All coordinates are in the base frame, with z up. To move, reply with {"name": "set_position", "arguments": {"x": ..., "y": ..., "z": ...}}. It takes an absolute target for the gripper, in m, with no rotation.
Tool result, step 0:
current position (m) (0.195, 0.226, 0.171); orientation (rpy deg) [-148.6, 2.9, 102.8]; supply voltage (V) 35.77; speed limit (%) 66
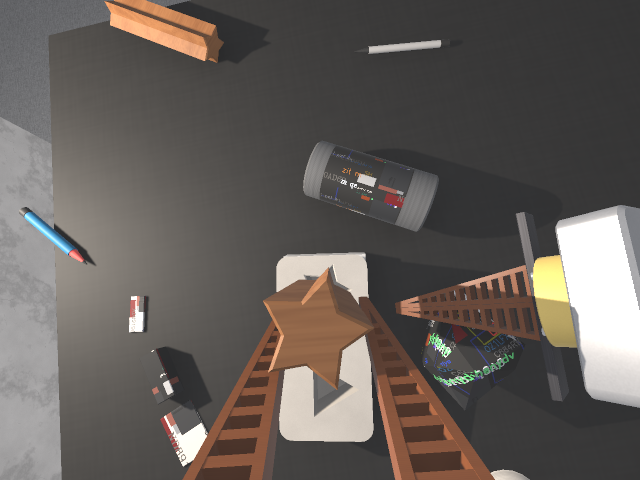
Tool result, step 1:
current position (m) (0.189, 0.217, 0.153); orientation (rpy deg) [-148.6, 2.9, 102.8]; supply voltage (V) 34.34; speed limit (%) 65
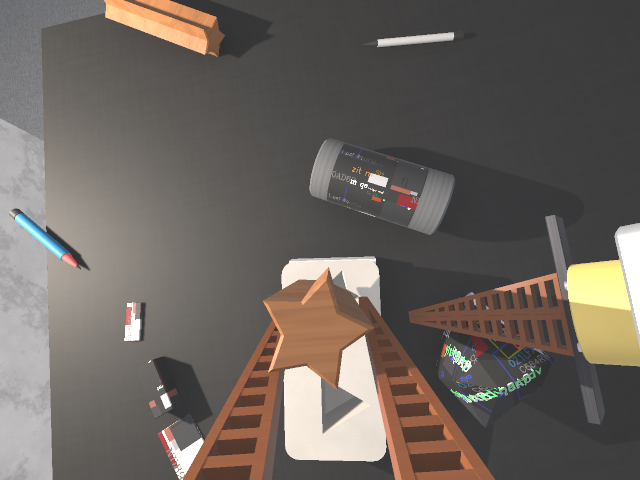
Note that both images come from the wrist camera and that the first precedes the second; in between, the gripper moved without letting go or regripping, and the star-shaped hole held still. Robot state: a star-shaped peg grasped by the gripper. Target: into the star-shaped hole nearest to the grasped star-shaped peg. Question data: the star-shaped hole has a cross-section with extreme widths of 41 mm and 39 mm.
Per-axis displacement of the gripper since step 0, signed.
(-0.006, -0.009, -0.018)
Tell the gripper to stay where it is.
{"name": "set_position", "arguments": {"x": 0.189, "y": 0.217, "z": 0.153}}
